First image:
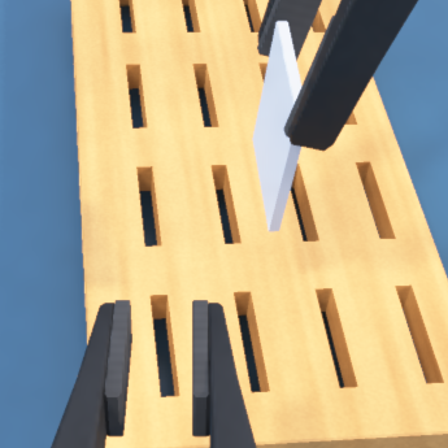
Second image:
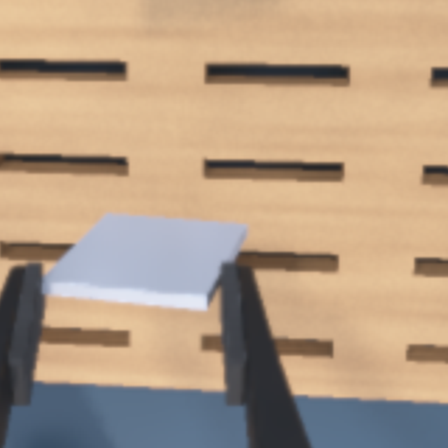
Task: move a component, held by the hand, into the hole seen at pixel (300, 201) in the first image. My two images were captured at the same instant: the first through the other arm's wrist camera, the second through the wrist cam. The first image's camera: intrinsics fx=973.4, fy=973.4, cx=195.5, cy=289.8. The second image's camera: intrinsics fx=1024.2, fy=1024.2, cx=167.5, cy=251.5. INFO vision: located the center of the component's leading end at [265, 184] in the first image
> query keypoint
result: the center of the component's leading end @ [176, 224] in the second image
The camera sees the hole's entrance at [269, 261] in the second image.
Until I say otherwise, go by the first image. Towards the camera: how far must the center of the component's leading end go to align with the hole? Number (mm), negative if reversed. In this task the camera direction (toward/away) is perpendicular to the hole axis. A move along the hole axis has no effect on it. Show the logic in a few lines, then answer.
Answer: The first image: leading end at [265, 184], hole at [300, 201]
The second image: leading end at [176, 224], hole at [269, 261]
Let g be the gap along the axis, d the offset away from the first image's camera, and s the offset to the right in the first image
s ≈ -8.2 mm
In the first image it looks 1.9 mm out along the axis: 0.73 g + 0.68 d + 0.02 s = 1.9
In the second image it looks -15.8 mm across the axis (right is positive): 0.96 d - 0.27 s = -15.8
Solving: g = 20.3 mm, d = -18.8 mm
So: -18.8

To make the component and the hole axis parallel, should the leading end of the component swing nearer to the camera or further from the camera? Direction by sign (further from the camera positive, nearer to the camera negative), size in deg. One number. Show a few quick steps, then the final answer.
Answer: Leading end at [265, 184]
30 mm back along its center line: [290, 76]
If it were straight, that would be at [286, 61]
The difference has a component of 12.8 px nearer to the camera
At about 3.37 px/mm, that's 12.8 / 3.37 = 3.8 mm
Its rear end leans asin(3.8 / 30) = 7° that way, so its leading end points further from the camera
So: -7

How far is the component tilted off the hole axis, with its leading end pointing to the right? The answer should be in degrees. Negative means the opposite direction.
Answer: -2

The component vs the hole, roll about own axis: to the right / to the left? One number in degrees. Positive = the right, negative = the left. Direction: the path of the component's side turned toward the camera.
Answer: 0

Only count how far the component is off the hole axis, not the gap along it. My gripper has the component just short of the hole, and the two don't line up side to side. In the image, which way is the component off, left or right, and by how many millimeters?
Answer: Left, 8.2 mm
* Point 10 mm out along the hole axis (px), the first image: [307, 168]
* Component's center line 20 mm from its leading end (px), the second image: [144, 265]
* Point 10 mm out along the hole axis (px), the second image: [268, 280]
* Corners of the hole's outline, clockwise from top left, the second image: [201, 249], [339, 254], [337, 273], [201, 267]
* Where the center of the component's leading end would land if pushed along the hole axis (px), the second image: [187, 190]
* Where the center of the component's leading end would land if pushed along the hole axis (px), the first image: [253, 252]

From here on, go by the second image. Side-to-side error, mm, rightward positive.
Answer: -17.3 mm

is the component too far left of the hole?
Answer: yes
